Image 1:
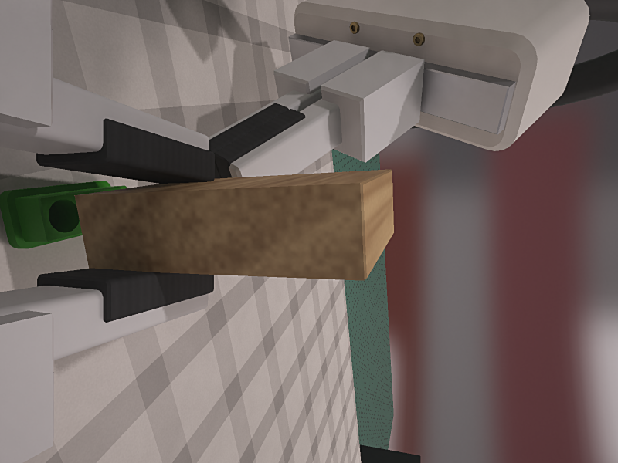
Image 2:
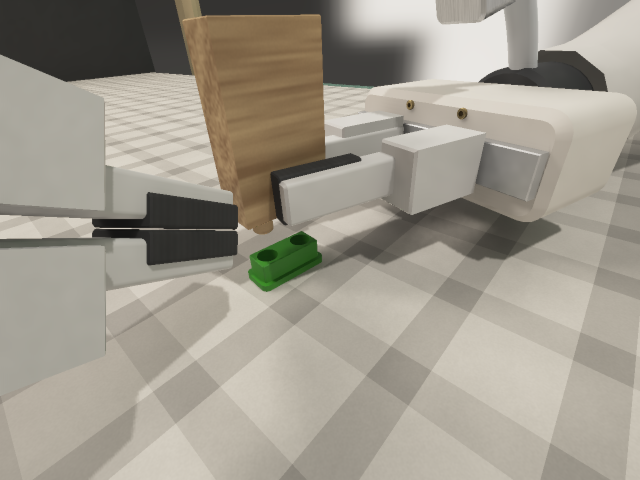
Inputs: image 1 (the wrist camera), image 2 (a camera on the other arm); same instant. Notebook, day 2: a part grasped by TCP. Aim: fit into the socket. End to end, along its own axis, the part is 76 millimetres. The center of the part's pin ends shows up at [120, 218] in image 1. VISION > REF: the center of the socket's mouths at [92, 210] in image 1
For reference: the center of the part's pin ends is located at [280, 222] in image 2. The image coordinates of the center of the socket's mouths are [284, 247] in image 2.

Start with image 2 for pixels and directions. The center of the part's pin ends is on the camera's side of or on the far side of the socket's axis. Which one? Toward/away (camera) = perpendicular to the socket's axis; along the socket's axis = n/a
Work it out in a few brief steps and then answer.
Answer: Image 2: tip at [280, 222], socket at [284, 247]
Image 1: tip at [120, 218], socket at [92, 210]
Let g be the gap along the axis, d the offset away from image 2's camera, and s the offset to the right in image 2
s ≈ -0.1 mm
In image 2 it looks 11.3 mm out along the axis: 0.83 g + 0.56 d = 11.3
In image 1 it looks 2.5 mm across the axis (down is positive): 0.92 d - 0.4 s = 2.5
Solving: g = 11.8 mm, d = 2.7 mm
=> far side
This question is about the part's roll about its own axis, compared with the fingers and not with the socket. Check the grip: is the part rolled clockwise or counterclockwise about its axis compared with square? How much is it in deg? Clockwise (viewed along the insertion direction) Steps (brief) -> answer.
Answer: Across its tip, its midline runs from [255, 233] to [304, 212]
Square in the fingers, that would run from [252, 231] to [307, 214]
So it's rolled about 11° counterclockwise
=> counterclockwise, 11°
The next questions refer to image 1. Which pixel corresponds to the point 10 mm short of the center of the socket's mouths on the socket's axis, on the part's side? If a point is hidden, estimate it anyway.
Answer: [118, 210]
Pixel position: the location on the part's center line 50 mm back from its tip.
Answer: [277, 215]
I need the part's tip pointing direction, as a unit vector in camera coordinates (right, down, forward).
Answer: [-0.95, 0.00, 0.32]
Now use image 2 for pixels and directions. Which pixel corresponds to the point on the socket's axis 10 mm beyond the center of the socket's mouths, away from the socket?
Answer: [281, 228]
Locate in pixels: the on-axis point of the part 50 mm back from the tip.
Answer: [265, 103]
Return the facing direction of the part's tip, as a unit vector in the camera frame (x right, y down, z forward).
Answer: [0.04, 0.84, 0.55]
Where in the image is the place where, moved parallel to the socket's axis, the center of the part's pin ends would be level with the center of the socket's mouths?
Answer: [283, 244]
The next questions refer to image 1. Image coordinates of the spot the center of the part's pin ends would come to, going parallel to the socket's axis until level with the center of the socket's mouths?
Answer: [90, 219]
